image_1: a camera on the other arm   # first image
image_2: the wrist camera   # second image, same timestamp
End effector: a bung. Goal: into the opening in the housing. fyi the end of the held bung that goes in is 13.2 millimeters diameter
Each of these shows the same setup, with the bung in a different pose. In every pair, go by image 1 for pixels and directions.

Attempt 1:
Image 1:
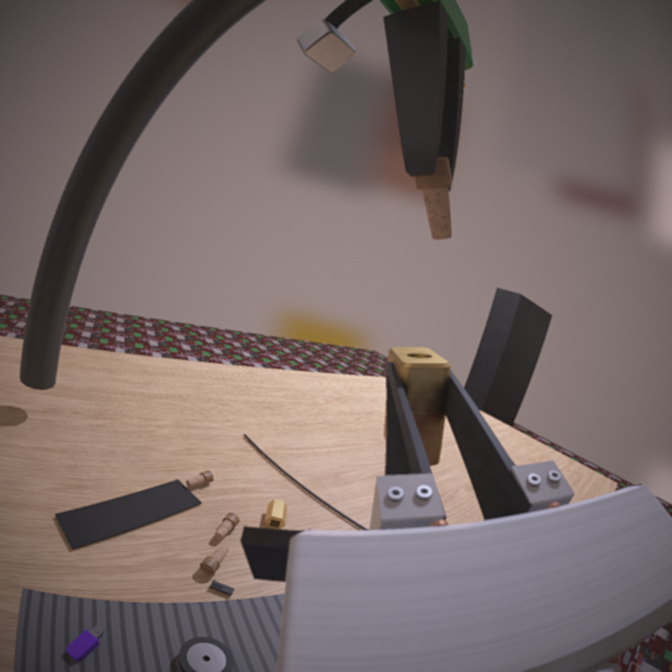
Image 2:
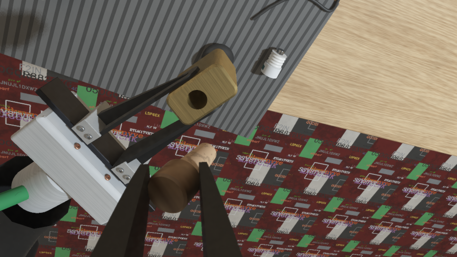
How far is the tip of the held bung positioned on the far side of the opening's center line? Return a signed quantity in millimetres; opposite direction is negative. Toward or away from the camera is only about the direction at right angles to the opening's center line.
+7
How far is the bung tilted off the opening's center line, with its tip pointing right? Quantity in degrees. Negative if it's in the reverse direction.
+8
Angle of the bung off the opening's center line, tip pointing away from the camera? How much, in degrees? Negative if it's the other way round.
+19
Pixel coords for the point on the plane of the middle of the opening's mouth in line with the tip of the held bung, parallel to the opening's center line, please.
(437,354)
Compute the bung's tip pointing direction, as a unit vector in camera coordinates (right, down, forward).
[0.20, 0.89, 0.41]

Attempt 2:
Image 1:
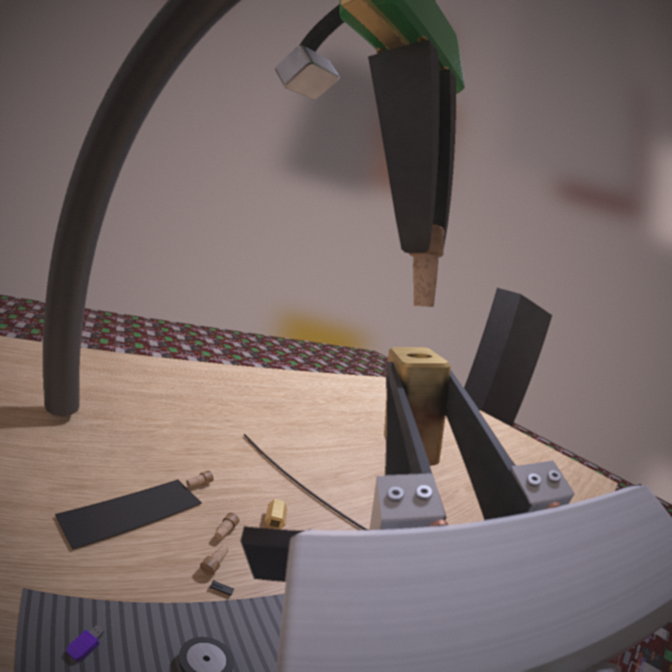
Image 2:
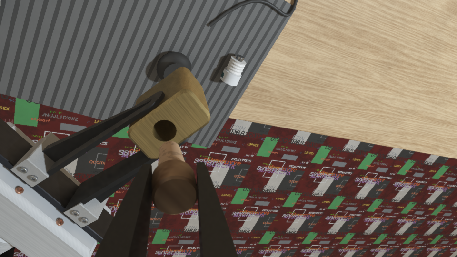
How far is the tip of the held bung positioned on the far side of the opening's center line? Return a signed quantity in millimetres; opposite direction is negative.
+3
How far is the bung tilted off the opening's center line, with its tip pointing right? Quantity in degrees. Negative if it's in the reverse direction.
-1
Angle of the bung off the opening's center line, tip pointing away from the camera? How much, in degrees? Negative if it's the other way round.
-3
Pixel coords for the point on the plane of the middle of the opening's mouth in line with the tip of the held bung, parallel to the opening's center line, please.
(421,354)
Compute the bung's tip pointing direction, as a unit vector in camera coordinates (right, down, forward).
[-0.04, 0.99, 0.09]

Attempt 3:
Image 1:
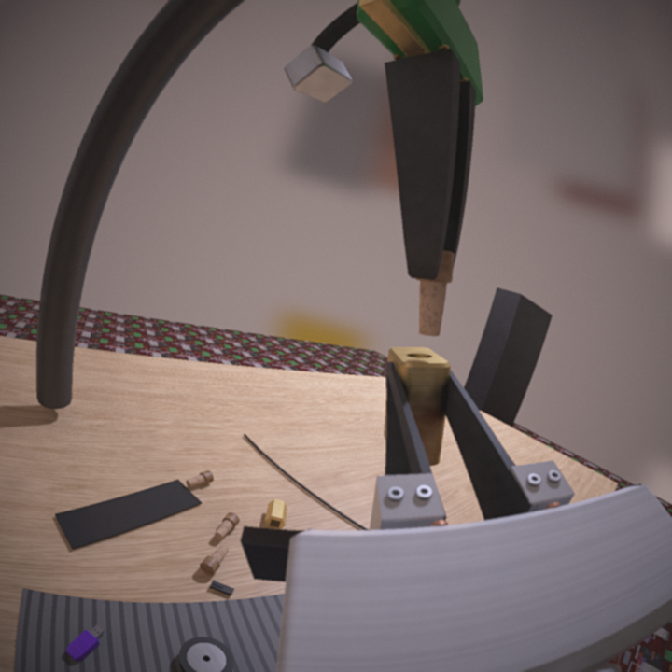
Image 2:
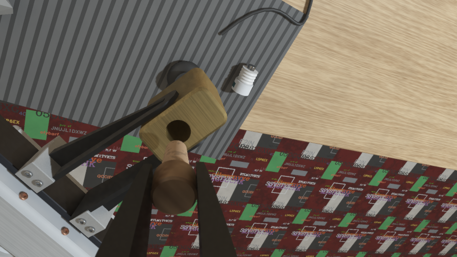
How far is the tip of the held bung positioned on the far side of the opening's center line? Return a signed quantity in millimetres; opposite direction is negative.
-3
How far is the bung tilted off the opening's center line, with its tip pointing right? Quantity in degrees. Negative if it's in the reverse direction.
-2
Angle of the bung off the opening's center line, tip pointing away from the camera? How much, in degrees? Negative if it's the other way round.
+2
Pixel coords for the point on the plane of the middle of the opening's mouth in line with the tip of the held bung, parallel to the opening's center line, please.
(427,357)
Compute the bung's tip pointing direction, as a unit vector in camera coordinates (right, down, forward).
[-0.05, 0.98, 0.19]
